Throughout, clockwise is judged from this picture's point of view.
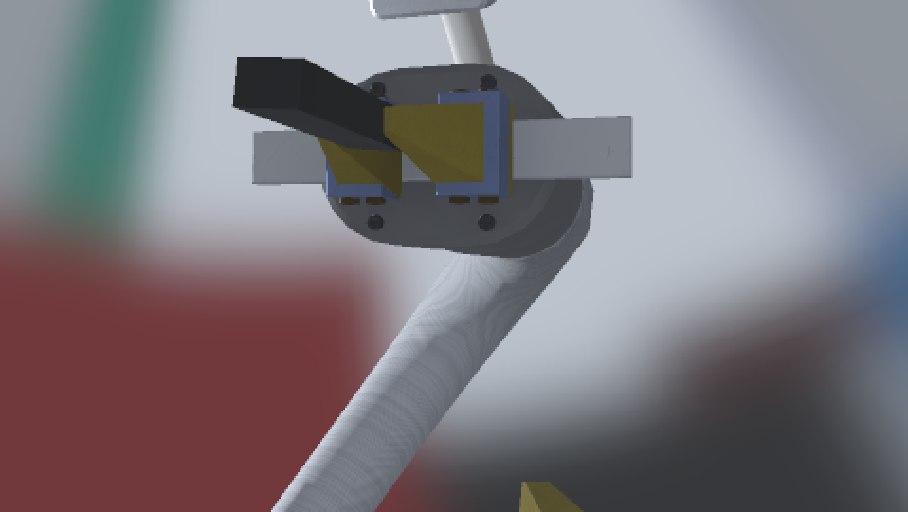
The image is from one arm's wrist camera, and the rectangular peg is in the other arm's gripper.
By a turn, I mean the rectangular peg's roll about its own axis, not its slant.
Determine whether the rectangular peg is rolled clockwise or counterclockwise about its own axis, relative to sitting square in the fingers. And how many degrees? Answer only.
clockwise, 5°
